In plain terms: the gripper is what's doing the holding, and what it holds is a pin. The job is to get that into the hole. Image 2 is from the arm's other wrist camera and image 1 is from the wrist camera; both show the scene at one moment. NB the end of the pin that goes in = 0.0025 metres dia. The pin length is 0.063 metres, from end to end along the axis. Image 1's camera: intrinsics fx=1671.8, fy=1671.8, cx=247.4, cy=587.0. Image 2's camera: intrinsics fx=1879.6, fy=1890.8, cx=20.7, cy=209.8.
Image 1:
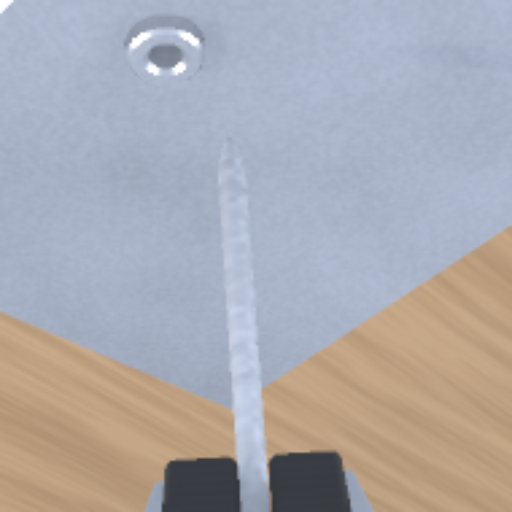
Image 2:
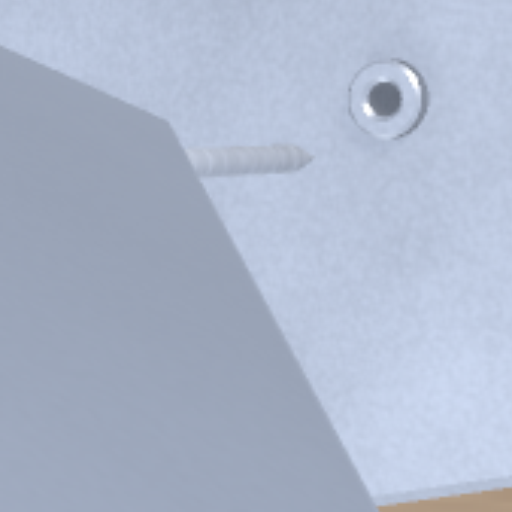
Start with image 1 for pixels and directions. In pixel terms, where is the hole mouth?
x=165, y=60
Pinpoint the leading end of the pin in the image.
x=229, y=133
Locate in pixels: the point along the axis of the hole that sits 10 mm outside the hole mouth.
x=168, y=141
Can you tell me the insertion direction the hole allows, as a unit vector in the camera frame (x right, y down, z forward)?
[-0.05, -0.90, 0.44]
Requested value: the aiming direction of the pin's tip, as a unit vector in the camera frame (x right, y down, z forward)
[-0.06, -0.92, 0.38]
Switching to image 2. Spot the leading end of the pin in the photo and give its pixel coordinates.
x=312, y=157
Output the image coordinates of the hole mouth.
x=382, y=99
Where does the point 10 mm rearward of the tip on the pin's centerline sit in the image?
x=257, y=160
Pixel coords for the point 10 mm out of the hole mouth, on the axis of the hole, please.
x=338, y=101
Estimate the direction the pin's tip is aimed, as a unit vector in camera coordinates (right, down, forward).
[0.61, -0.05, 0.79]
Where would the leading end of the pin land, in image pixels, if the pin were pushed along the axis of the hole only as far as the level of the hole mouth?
x=357, y=152
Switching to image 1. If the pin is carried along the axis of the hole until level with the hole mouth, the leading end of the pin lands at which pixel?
x=224, y=51
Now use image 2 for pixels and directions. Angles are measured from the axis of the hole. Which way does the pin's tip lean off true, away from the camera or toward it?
Toward
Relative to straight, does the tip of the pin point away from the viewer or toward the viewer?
toward
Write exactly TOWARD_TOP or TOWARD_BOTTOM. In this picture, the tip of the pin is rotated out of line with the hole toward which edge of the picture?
TOWARD_BOTTOM
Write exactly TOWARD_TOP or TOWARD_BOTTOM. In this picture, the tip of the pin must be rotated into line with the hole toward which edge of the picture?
TOWARD_TOP
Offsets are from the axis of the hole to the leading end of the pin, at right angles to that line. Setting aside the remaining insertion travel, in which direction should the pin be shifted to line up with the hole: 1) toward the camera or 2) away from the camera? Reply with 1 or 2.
1
